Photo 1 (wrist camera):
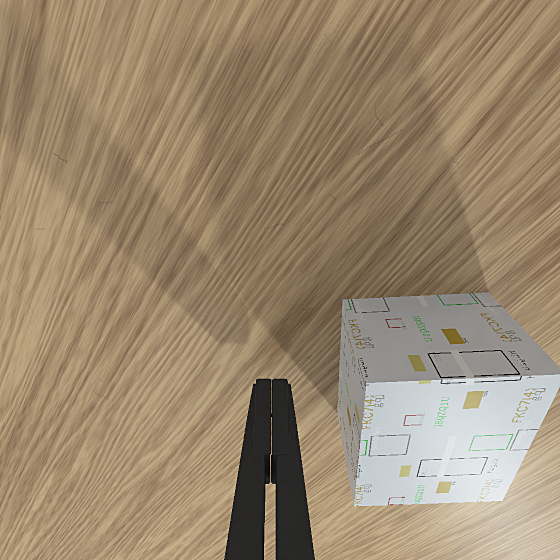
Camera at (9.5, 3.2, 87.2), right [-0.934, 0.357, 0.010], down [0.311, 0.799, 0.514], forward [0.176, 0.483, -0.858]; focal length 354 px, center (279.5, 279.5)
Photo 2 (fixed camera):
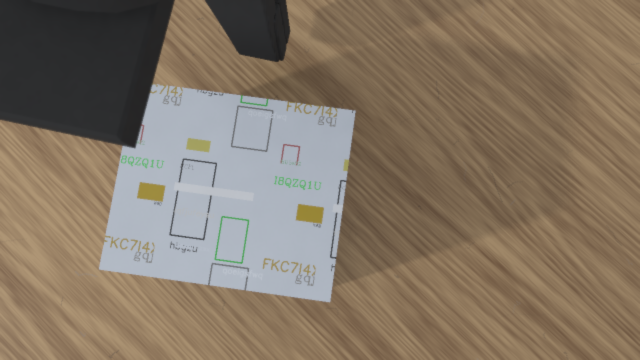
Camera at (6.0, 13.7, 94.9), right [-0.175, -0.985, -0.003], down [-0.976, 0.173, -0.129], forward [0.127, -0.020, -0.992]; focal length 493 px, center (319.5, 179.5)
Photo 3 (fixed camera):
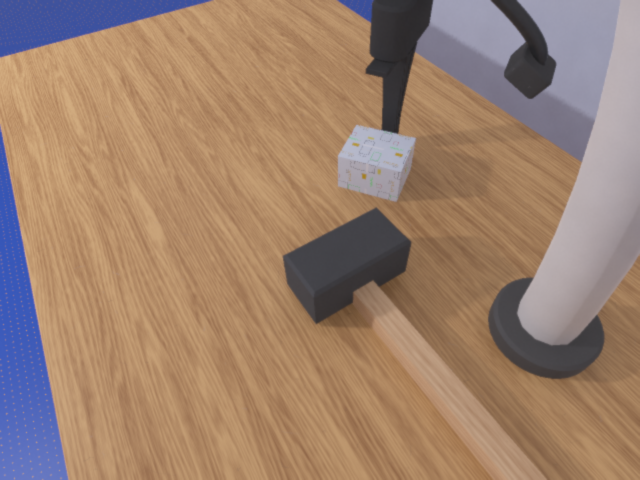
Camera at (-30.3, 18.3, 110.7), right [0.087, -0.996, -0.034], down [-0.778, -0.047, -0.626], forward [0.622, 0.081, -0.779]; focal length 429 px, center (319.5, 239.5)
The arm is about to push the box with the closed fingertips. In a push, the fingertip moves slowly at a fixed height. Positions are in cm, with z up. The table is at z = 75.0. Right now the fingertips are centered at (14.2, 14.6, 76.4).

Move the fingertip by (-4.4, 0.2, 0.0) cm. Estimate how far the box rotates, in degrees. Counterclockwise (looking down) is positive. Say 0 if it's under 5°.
-9

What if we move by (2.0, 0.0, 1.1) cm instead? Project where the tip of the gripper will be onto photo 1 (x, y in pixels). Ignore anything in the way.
(227, 426)

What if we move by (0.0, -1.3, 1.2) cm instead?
(258, 396)
